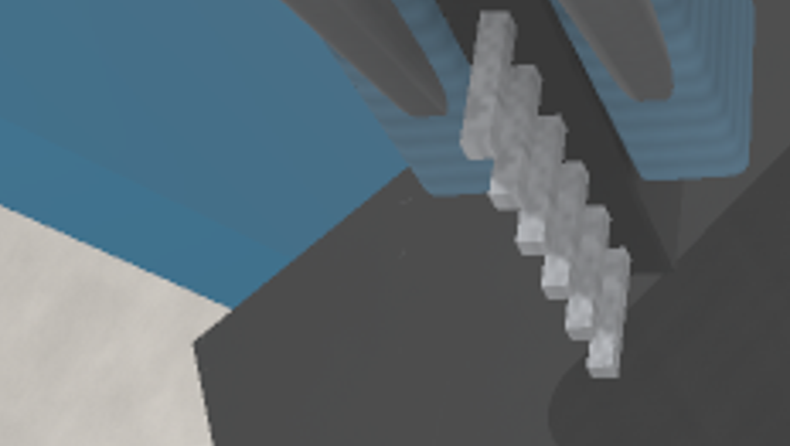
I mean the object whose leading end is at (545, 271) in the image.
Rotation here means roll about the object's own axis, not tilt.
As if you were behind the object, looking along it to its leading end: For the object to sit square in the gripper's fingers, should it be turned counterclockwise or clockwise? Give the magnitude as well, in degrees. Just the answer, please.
0 degrees

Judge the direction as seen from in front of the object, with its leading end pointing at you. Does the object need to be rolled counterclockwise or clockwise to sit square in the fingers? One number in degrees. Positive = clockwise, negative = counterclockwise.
0

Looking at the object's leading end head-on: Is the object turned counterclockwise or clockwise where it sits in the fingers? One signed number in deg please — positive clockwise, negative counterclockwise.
0
